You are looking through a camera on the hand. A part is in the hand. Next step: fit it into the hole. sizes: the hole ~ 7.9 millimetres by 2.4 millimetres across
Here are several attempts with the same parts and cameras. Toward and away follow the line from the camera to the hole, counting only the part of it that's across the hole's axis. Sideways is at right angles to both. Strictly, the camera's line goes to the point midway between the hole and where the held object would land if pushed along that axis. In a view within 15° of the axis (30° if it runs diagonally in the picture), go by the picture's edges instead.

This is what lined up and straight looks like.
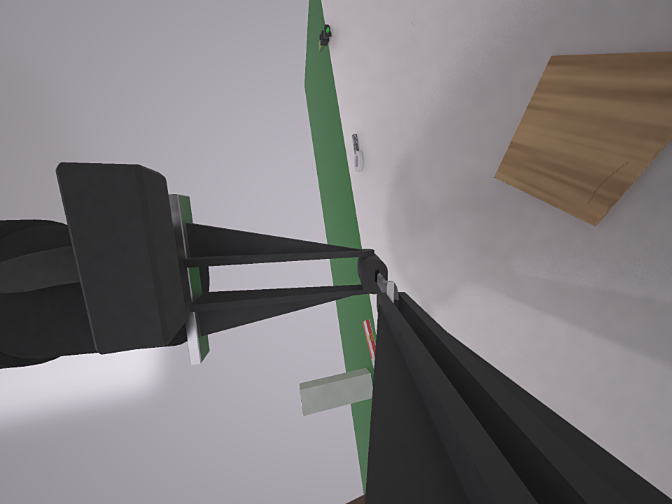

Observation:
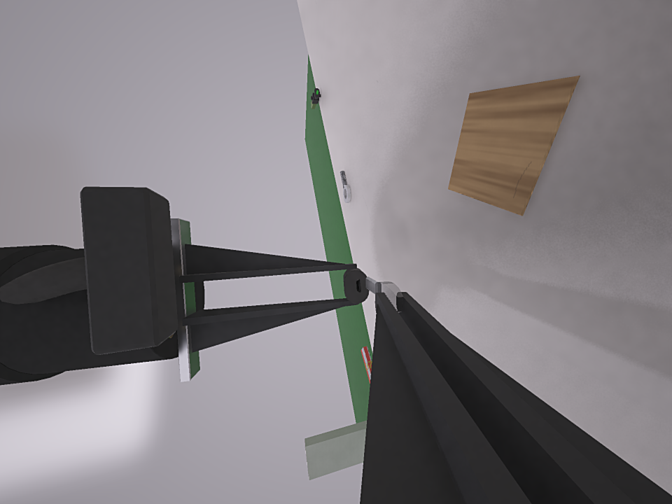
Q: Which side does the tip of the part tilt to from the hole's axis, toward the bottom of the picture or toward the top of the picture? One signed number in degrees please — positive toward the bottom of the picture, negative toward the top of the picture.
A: -5
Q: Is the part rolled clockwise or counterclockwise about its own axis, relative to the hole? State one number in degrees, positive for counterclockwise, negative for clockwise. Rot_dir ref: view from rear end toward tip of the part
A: -3
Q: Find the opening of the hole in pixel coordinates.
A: [358, 286]

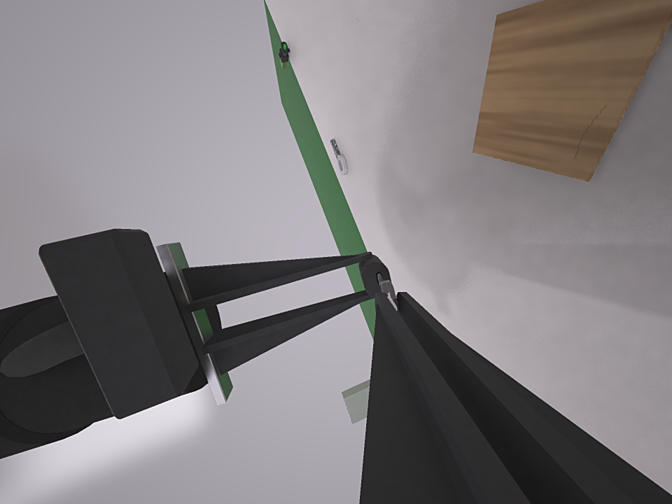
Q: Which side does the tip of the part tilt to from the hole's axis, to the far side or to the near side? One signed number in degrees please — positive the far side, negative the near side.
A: 0
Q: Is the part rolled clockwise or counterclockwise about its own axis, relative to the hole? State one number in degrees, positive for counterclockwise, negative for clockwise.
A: 0
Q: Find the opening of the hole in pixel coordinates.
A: [379, 279]

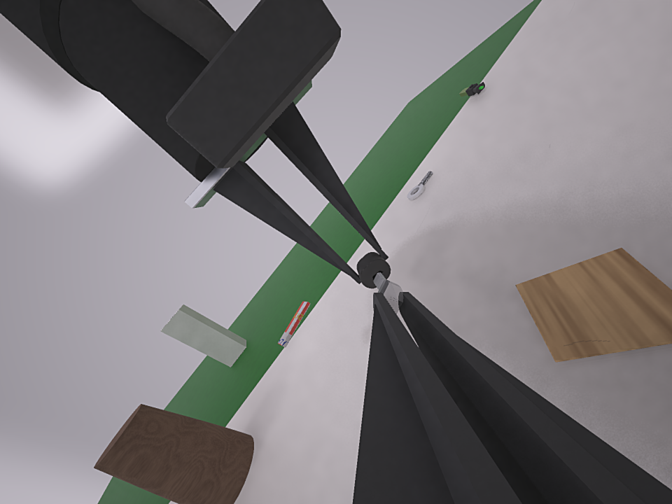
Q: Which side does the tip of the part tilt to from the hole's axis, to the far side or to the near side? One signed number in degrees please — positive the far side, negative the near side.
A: -3
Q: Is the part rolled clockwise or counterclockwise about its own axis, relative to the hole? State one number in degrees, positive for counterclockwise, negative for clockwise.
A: 22
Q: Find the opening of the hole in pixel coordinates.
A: [377, 275]

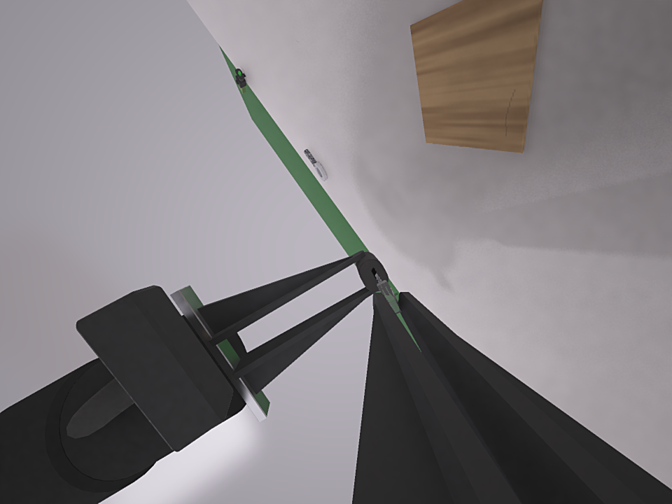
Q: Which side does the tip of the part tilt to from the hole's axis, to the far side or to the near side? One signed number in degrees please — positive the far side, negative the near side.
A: 0
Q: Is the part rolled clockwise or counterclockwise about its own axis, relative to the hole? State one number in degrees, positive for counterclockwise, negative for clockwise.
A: 0
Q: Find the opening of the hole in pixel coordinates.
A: [375, 274]

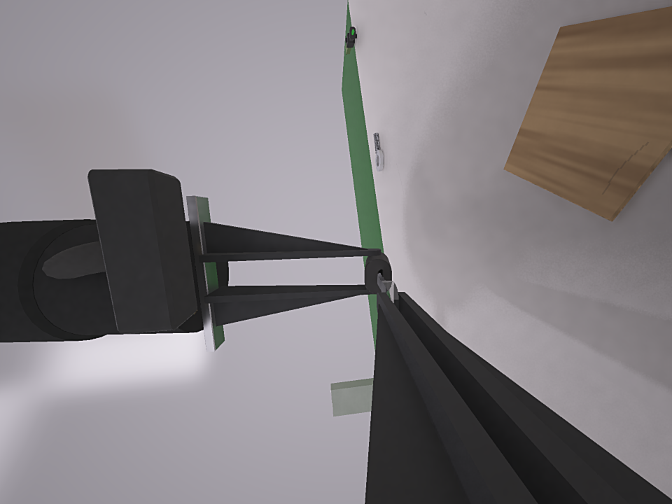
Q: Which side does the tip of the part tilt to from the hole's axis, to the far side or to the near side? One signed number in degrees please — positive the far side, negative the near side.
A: -1
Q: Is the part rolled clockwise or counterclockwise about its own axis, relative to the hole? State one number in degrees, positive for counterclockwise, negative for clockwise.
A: 0
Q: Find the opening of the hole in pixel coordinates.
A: [380, 276]

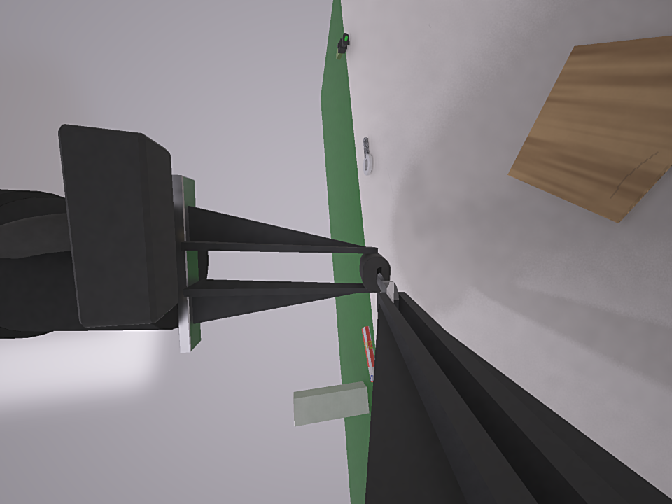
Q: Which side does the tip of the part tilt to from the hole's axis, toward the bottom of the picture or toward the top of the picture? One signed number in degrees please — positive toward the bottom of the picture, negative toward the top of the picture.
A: -2
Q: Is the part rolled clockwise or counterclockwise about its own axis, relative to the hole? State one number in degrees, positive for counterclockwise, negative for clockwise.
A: 4
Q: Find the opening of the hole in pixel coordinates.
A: [379, 274]

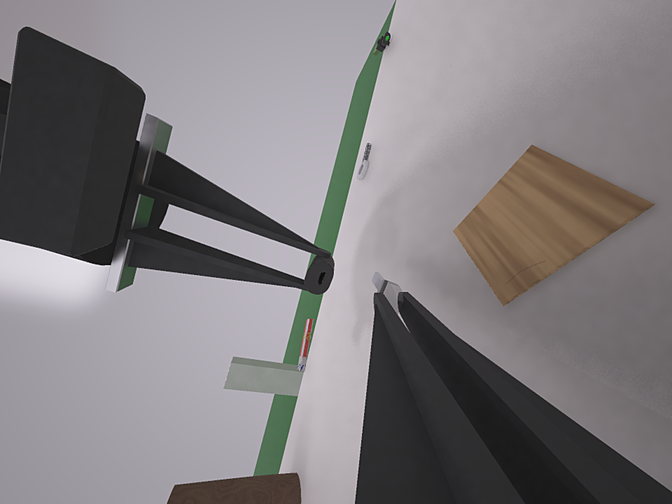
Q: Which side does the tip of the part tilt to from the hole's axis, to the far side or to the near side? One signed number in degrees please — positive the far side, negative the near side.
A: -3
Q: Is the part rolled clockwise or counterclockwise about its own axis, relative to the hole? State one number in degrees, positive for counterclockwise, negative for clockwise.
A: 1
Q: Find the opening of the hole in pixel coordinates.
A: [321, 278]
